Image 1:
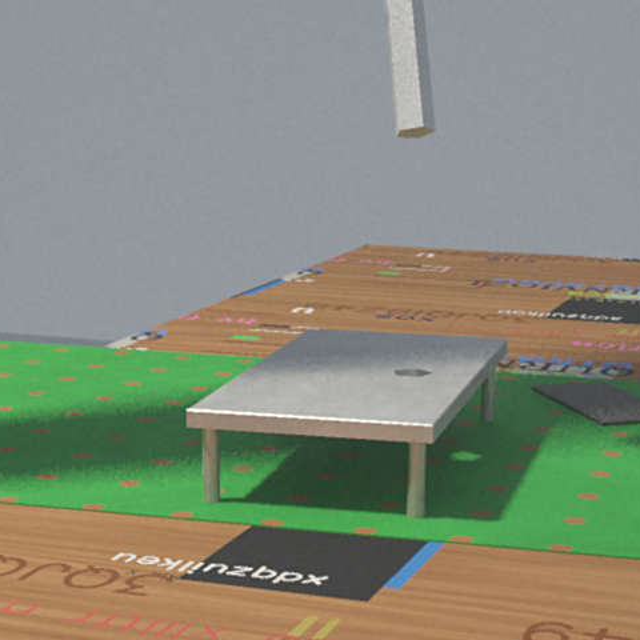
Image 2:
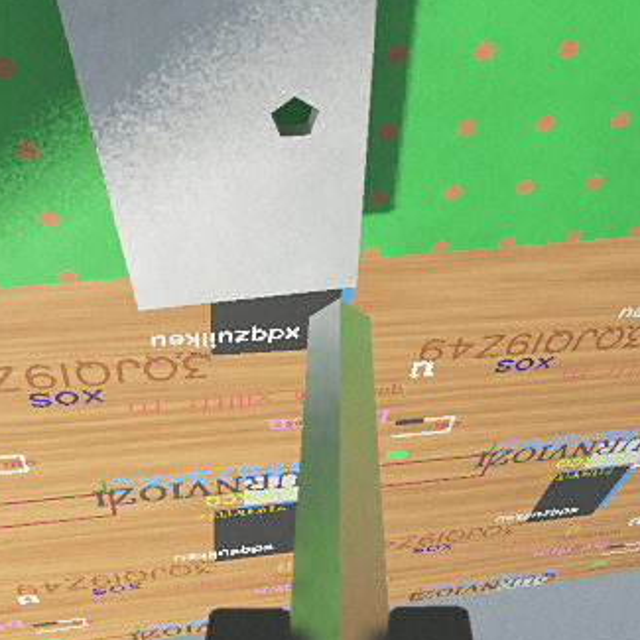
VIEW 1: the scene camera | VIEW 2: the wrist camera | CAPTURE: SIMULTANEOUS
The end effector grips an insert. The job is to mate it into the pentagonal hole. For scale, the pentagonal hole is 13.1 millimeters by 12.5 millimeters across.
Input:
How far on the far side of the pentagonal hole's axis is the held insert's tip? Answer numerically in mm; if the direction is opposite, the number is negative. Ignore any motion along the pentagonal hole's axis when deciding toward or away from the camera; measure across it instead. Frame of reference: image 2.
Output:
-3.8

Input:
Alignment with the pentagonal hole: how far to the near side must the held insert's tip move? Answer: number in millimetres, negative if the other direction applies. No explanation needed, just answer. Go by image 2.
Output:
-3.8

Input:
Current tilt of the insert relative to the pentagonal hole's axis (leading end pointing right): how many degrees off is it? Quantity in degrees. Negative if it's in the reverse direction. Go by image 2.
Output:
+7

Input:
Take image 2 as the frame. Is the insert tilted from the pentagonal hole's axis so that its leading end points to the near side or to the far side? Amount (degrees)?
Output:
20° to the far side

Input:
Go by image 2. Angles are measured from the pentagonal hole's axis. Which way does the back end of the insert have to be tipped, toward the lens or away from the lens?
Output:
Away from the lens

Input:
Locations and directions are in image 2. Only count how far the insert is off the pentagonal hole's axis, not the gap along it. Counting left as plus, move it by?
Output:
-0.7 mm

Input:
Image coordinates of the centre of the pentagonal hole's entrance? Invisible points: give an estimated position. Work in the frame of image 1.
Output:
(412, 372)

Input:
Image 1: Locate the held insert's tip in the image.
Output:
(414, 132)

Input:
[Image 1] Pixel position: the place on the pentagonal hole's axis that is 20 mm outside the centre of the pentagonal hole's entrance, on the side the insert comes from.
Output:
(413, 310)

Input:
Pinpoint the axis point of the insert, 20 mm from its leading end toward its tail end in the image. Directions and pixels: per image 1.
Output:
(409, 70)

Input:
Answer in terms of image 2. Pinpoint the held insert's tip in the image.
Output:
(339, 325)

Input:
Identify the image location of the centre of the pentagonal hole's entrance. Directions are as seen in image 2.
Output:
(295, 118)

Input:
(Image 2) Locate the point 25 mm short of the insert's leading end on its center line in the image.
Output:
(339, 401)

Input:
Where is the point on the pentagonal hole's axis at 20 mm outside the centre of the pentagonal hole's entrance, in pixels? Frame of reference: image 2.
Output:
(306, 166)

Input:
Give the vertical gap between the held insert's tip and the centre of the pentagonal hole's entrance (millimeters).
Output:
75.1

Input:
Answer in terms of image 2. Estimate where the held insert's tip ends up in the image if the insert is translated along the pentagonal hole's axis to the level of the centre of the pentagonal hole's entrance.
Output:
(289, 107)

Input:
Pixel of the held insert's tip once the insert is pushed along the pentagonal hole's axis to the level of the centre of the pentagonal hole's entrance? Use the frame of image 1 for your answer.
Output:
(410, 370)

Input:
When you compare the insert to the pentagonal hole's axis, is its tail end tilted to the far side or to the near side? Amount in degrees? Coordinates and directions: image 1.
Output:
20° to the far side

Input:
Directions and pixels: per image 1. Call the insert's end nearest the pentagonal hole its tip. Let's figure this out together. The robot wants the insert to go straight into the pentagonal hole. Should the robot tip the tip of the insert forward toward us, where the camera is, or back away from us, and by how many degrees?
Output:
Back away from us, 20 degrees.

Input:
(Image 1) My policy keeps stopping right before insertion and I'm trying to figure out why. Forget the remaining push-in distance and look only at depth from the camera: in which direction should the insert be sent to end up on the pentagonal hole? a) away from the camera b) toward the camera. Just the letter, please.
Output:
b

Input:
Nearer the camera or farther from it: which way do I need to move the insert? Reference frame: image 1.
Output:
Nearer the camera.
